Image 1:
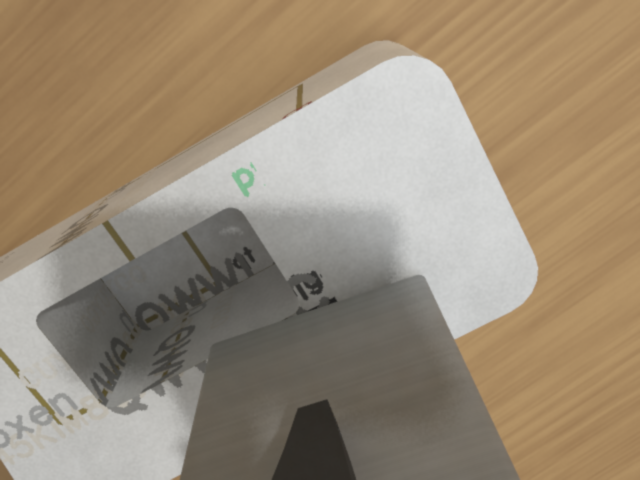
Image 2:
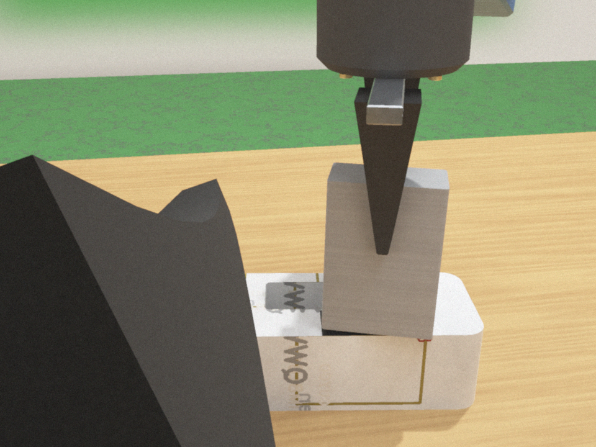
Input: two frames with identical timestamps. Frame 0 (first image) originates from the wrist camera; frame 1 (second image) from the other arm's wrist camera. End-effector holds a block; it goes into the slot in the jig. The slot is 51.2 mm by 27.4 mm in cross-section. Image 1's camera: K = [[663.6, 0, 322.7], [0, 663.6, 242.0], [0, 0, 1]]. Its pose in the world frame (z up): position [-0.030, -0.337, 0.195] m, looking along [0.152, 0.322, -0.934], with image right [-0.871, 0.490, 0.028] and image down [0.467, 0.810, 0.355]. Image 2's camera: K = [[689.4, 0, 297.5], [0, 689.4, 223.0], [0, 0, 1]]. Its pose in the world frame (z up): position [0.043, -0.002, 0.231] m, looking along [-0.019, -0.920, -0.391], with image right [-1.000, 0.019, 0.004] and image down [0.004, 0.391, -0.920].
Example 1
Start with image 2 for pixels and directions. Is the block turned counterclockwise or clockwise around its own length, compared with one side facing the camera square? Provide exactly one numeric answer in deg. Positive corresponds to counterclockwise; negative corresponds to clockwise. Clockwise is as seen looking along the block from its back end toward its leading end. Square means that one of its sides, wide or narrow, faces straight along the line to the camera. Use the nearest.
-1
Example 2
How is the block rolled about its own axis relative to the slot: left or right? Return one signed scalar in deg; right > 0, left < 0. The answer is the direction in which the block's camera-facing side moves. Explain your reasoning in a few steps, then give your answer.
Across its leading end, its midline runs from (324,315) to (431,325)
Matched to the slot, that would run from (323,319) to (430,320)
So it's rolled about 10° left
Answer: -10
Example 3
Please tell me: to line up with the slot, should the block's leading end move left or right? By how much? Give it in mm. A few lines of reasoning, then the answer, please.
Leading end at (377,320), slot at (317,295)
Gap along the axis ≈ 1.4 mm
Pushed straight in, it lands at (377,323)
Its miss has a component of 60.3 px right
Scale that way ≈ 2.14 px/mm
Offset = 60.3 / 2.14 = 28.2 mm
Answer: 28.2 mm left
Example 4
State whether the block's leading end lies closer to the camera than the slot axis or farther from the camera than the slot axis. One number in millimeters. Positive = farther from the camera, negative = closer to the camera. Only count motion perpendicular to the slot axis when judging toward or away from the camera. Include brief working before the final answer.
Image 2: leading end at (377,320), slot at (317,295)
Image 1: leading end at (333,356), slot at (167,313)
Let g be the gap along the axis, d the offset away from image 2's camera, and s the offset to the right in image 2
s ≈ 28.1 mm
In image 2 it looks -10.7 mm out along the axis: 0.88 g + 0.48 d - 0.02 s = -10.7
In image 1 it looks -4.0 mm out along the axis: 0.48 g - 0.58 d - 0.65 s = -4.0
Solving: g = 1.3 mm, d = -23.5 mm
Answer: -23.5
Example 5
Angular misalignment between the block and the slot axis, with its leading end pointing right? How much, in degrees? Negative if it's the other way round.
-1
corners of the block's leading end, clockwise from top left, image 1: (208,345), (423,272), (454,367), (250,434)
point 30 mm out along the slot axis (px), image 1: (134,393)
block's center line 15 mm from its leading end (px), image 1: (337,395)
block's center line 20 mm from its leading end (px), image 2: (380,280)
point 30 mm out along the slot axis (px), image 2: (318,238)
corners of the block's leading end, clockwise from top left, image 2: (327,302), (431,311), (432,340), (320,329)
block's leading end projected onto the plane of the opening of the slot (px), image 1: (333,353)
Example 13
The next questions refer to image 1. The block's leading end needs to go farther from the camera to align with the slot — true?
no
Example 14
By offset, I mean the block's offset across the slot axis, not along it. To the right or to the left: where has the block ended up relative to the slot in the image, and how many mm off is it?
To the right, 36.4 mm
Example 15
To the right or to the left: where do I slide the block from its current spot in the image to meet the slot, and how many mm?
To the left, 36.4 mm
